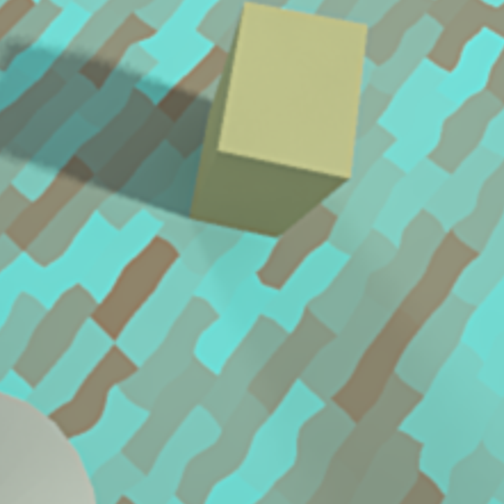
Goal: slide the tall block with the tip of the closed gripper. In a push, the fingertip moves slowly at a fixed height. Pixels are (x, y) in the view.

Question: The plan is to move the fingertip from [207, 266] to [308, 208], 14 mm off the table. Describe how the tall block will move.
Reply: It slides, and turns counterclockwise by about 25° (seen from above).
